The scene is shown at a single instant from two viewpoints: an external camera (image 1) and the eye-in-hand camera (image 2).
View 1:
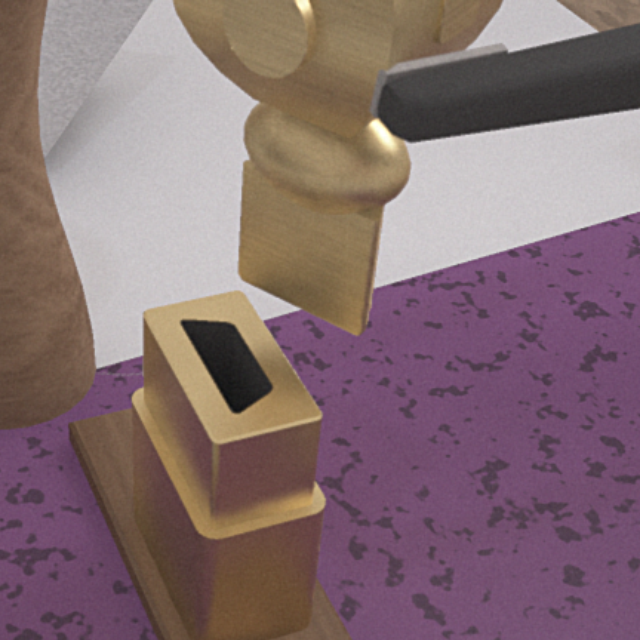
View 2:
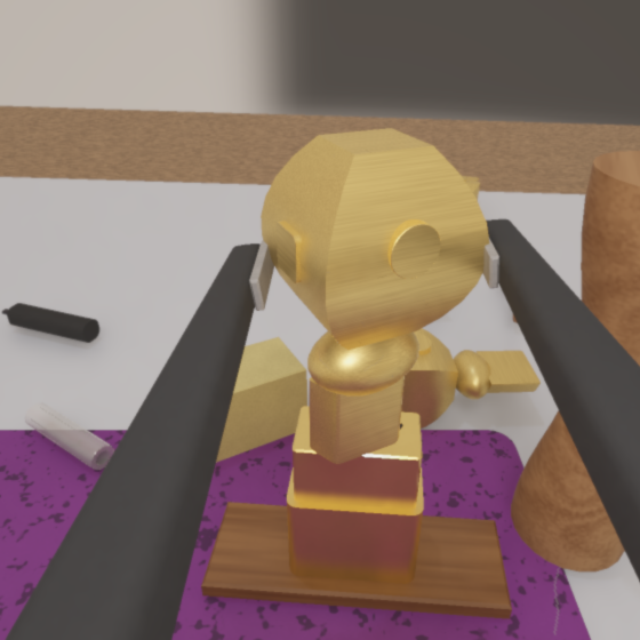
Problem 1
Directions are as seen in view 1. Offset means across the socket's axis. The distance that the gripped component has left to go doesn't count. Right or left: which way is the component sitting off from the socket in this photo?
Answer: right
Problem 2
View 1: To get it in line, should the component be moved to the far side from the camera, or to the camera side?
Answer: To the camera side, 7 mm.
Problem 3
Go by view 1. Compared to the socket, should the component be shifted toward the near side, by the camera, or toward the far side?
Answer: Toward the near side, 7 mm.
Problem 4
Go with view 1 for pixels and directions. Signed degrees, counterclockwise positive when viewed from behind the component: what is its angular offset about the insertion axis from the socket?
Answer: +31
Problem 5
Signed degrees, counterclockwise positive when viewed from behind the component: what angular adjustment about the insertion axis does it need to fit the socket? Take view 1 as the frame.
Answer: -31
